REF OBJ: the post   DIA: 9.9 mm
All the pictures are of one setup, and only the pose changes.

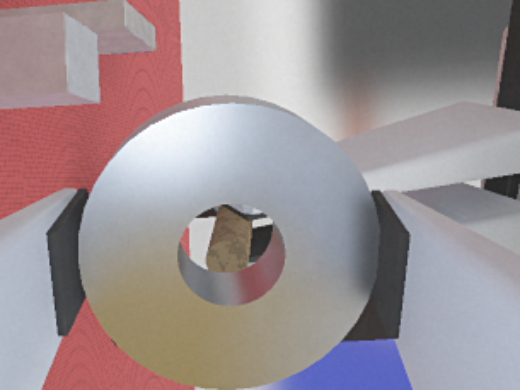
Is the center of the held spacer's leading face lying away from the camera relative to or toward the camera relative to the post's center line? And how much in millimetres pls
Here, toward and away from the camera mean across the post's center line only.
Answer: toward, 17.0 mm

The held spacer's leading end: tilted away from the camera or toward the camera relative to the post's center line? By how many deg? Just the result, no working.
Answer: away, 6°
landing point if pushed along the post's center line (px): (233, 190)

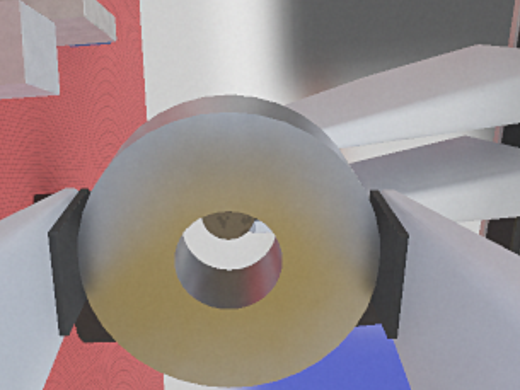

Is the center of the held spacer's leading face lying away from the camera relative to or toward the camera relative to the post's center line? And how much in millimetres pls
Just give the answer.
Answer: away, 2.2 mm

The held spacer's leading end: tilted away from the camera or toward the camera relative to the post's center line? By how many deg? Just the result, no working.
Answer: 0°
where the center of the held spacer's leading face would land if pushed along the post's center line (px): (229, 226)

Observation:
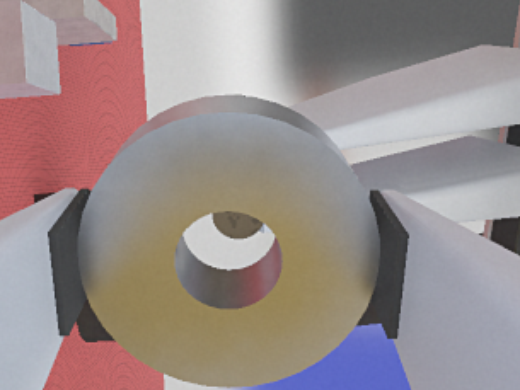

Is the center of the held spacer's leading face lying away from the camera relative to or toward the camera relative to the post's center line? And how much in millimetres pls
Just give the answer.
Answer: away, 2.0 mm

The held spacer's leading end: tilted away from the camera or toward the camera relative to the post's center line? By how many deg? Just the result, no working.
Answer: 0°
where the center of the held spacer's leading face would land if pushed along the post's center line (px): (229, 224)

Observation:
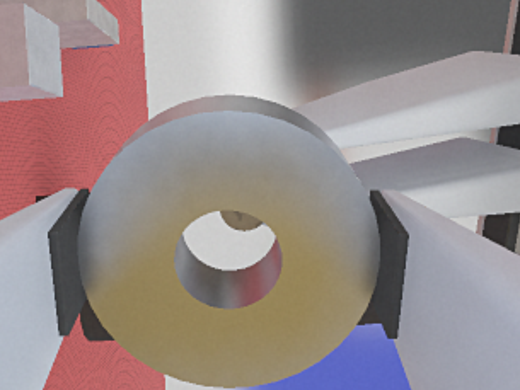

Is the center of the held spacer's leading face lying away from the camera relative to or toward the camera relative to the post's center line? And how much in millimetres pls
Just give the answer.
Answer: toward, 0.3 mm

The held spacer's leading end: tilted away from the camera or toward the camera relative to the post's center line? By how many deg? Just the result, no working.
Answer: 0°
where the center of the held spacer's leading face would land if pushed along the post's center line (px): (230, 206)
